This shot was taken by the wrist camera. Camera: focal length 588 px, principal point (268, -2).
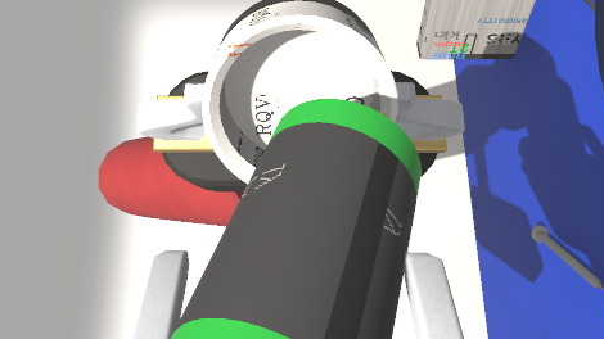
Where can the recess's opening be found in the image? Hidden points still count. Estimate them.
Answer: (299, 110)
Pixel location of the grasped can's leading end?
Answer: (347, 151)
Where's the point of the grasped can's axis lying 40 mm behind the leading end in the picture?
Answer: (286, 331)
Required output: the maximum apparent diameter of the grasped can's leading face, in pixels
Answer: 131 px
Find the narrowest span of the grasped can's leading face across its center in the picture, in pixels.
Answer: 91 px
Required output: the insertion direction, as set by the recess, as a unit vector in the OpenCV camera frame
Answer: [0.04, -0.22, 0.97]
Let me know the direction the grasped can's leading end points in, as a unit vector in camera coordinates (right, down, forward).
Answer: [0.34, -0.48, 0.81]
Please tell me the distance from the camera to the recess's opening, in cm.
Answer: 13.5 cm
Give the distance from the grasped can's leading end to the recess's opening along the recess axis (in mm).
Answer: 10.1 mm
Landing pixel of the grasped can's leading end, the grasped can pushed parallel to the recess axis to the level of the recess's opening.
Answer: (342, 130)
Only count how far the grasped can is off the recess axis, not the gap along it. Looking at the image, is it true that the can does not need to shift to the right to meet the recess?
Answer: Yes
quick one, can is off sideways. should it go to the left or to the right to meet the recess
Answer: to the left
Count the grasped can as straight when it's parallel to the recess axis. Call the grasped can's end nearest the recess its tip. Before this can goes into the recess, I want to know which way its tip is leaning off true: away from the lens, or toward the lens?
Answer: Toward the lens
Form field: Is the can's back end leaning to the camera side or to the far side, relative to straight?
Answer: The back end leans 16° to the far side.
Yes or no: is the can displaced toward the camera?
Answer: No
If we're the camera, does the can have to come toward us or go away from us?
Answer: toward us
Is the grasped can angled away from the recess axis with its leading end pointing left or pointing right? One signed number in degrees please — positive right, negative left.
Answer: 20
